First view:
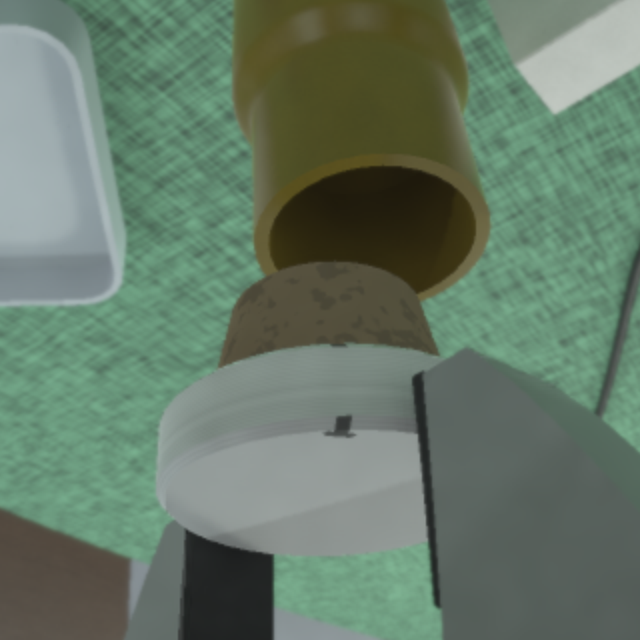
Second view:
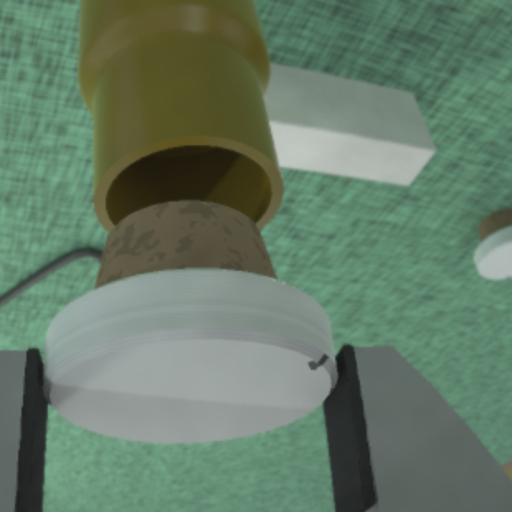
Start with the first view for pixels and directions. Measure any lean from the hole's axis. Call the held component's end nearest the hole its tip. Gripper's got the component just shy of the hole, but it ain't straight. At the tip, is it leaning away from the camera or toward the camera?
Toward
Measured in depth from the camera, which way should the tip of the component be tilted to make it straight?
Away from the camera
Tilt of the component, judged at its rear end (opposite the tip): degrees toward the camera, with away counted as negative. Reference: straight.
-1.6°
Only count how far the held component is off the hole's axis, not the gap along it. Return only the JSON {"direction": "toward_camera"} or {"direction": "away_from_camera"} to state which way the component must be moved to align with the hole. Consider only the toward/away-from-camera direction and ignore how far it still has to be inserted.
{"direction": "away_from_camera"}
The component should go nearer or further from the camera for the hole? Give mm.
Further, 3.3 mm.
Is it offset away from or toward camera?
Toward
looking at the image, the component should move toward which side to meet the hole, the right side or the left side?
the right side
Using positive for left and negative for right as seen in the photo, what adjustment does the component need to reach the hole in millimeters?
-7.4 mm
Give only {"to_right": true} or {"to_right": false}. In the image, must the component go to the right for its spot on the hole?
{"to_right": true}
